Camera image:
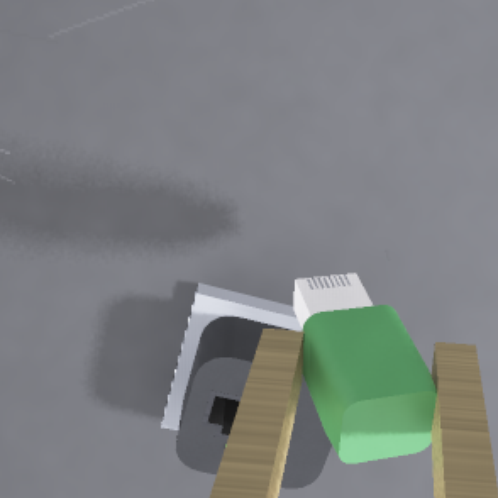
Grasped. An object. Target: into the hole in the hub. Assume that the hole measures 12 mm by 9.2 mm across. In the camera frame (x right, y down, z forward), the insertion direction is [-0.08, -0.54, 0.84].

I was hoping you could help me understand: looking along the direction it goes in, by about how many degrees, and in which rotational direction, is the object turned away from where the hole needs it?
15° counterclockwise
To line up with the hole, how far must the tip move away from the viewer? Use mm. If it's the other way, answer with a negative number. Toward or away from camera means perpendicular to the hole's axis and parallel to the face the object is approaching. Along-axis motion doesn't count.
31.7
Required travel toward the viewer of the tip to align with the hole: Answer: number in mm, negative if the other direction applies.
-31.7
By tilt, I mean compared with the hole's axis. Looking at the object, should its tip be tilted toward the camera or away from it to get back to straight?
away
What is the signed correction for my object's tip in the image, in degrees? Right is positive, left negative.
13°
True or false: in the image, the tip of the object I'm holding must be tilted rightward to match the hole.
True
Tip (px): x=324, y=290
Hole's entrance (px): x=240, y=415
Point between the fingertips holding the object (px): x=367, y=356
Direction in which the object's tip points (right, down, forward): [-0.30, -0.61, 0.73]
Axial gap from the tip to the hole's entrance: 3.8 mm
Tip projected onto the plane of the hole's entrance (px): x=323, y=280
